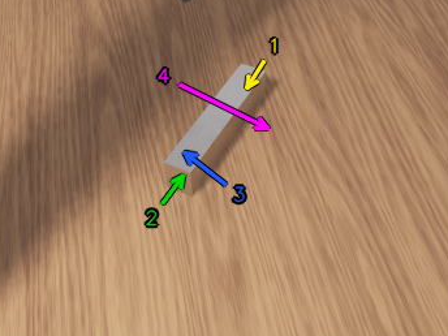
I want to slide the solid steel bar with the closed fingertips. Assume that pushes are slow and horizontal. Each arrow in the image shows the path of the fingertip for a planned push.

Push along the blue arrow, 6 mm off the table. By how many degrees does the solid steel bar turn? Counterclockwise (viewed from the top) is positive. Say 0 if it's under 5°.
-26
